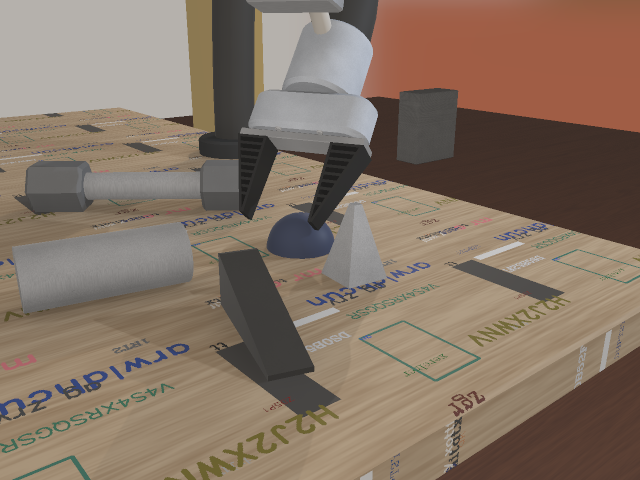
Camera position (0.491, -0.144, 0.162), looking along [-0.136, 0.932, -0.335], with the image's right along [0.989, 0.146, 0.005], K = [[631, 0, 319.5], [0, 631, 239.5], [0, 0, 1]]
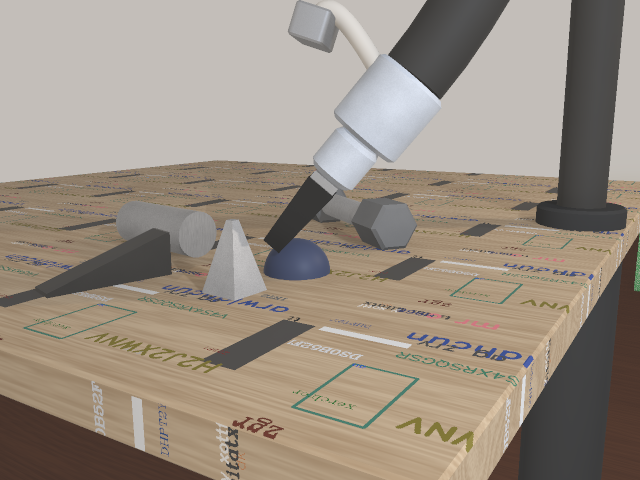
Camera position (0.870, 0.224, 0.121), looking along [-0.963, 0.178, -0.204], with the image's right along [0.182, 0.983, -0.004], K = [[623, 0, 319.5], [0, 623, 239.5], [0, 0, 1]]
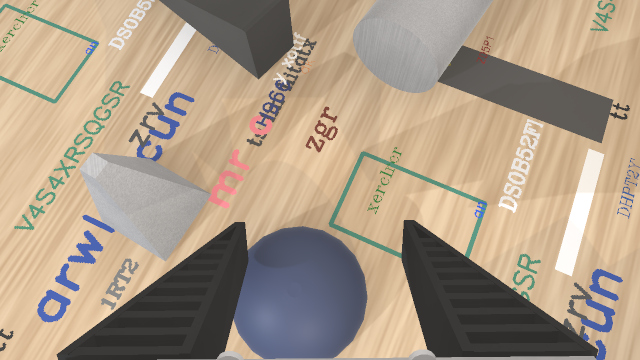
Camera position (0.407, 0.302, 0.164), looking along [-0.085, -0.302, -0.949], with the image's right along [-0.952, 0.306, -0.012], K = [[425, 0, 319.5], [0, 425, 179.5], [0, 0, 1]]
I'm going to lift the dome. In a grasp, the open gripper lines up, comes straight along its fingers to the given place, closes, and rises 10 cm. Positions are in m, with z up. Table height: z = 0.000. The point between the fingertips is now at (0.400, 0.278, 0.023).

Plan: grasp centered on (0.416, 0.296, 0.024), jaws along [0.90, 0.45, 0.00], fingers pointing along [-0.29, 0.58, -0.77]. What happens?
It slips out of the fingers as they lift.
